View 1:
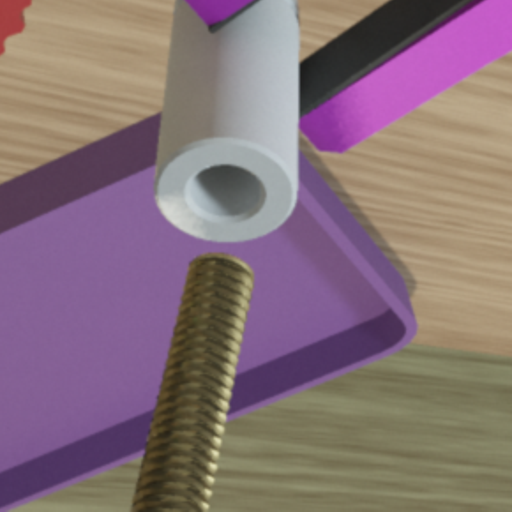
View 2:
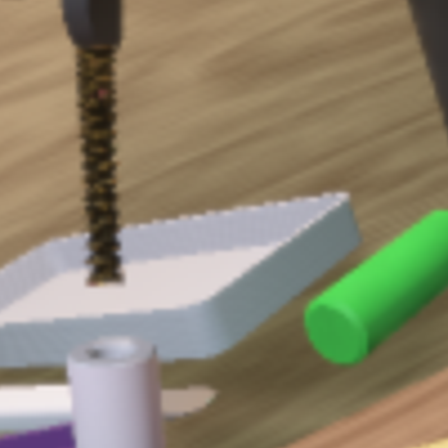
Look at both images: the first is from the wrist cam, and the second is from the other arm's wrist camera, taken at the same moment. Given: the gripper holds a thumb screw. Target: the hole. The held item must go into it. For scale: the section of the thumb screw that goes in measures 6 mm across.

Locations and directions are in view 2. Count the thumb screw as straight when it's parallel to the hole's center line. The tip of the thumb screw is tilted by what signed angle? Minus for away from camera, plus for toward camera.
+10°
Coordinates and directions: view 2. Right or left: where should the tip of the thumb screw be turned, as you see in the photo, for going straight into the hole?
right
